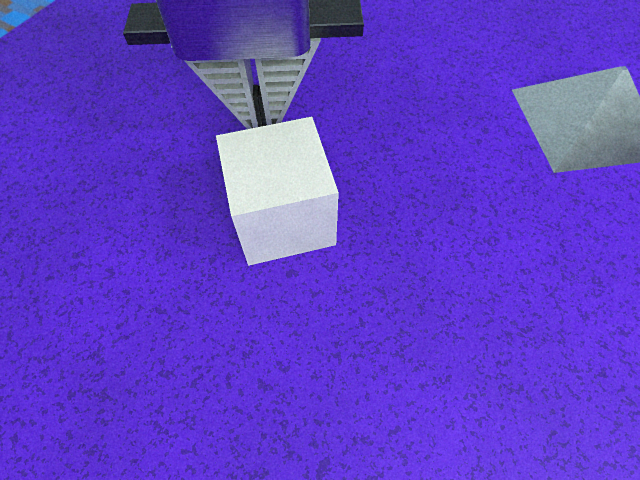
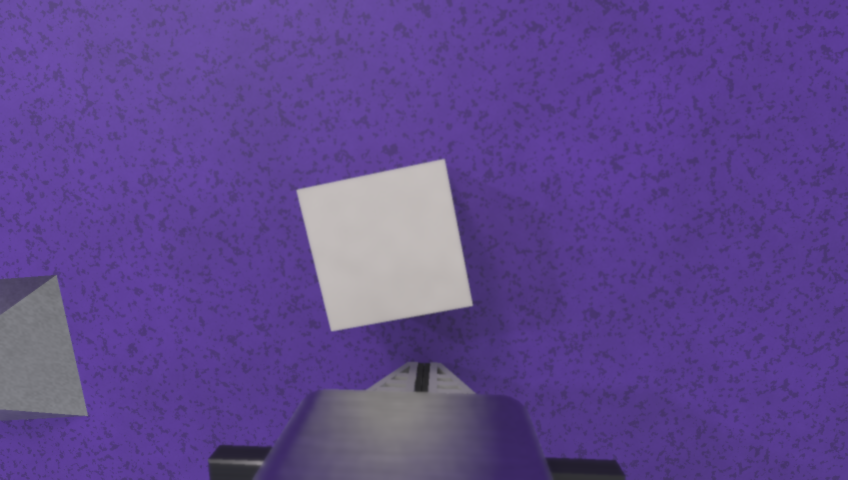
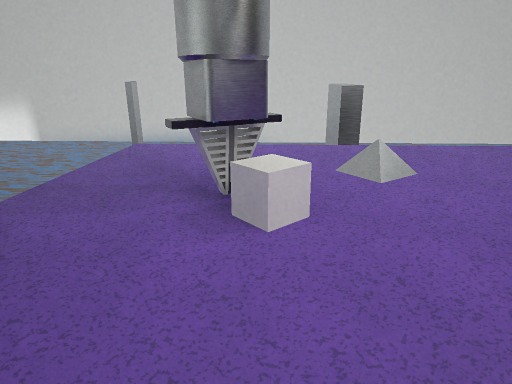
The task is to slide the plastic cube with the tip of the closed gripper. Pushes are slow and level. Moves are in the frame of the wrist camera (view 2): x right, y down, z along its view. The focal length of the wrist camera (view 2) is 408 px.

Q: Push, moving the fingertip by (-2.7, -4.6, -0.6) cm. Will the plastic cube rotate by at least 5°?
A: Yes
